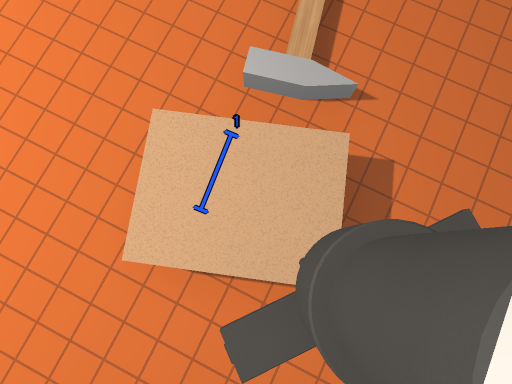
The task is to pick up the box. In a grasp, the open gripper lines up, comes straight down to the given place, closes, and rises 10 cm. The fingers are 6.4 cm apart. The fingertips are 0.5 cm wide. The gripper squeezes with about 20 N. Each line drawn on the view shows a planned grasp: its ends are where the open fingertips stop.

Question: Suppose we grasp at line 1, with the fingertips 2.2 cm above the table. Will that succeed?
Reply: No
